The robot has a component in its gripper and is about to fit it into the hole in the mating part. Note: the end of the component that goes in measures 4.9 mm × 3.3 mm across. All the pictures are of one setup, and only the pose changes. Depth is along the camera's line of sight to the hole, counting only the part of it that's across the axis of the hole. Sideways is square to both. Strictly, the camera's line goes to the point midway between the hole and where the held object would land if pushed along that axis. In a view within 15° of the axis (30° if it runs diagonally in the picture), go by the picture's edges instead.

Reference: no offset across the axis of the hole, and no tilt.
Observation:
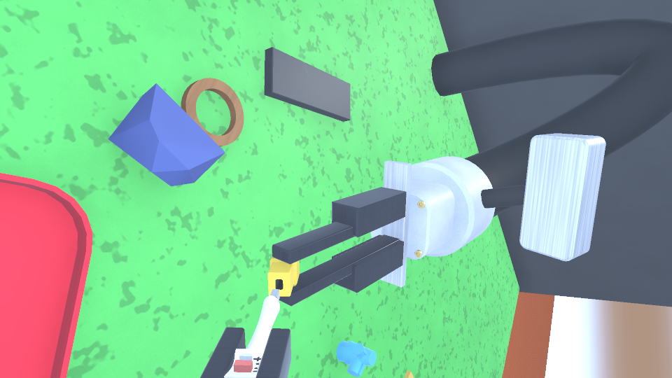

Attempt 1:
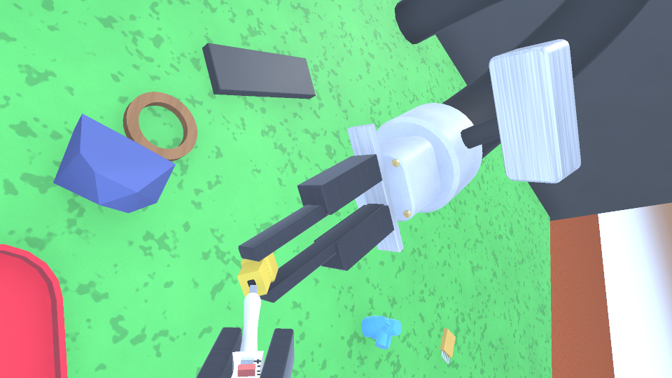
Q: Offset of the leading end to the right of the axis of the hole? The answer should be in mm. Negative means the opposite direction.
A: 1.2
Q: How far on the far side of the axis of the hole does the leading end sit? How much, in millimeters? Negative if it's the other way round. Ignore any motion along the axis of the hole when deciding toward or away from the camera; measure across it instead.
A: 0.8
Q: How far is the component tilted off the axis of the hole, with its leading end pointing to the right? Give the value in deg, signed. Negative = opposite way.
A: -9
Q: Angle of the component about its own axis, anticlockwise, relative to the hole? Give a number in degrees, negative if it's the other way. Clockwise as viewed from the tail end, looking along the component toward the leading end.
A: -20
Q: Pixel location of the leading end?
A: (253, 289)
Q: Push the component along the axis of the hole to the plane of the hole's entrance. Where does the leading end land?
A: (254, 287)

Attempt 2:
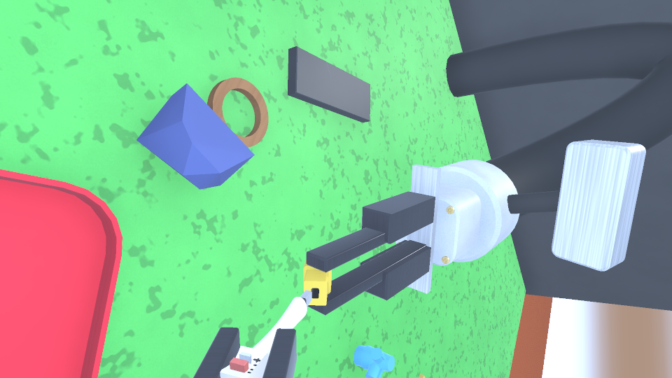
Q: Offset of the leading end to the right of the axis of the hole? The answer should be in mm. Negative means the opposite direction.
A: -2.7
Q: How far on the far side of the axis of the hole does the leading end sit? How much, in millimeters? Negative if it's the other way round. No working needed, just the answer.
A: -1.4
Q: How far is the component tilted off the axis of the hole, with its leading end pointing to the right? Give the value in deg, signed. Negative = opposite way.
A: 17
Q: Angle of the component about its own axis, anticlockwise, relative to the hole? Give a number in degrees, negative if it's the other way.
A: 1
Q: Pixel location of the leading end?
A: (308, 295)
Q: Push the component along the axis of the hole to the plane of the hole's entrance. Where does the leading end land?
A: (309, 289)

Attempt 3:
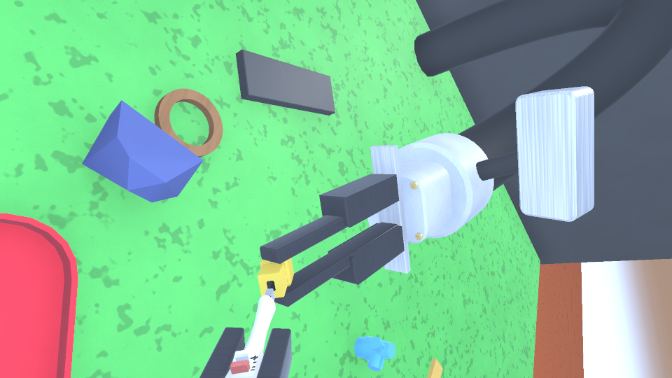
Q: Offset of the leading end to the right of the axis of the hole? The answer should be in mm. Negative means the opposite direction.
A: 0.9
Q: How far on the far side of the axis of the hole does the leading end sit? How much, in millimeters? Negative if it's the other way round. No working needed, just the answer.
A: 1.9
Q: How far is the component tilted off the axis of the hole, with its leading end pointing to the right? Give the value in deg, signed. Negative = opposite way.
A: -2
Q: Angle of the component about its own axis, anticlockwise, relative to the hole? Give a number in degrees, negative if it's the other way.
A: 2
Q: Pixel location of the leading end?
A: (270, 293)
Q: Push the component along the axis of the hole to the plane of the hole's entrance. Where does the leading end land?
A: (271, 290)
